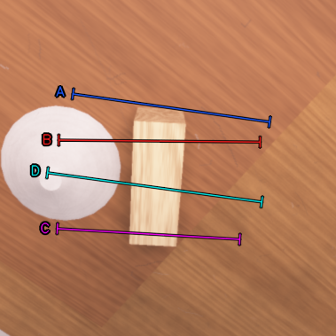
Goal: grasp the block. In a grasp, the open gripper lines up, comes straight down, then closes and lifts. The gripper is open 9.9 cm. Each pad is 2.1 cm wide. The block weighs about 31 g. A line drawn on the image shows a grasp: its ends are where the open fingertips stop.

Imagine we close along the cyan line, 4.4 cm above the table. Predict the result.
The fingers miss it, and close on air.
